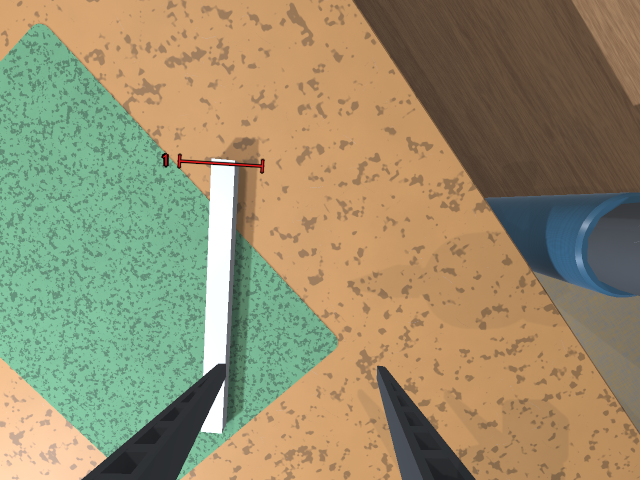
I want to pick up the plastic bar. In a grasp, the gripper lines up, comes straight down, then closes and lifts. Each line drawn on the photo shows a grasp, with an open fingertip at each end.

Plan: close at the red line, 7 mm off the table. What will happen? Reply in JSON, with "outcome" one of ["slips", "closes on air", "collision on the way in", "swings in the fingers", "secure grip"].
{"outcome": "secure grip"}
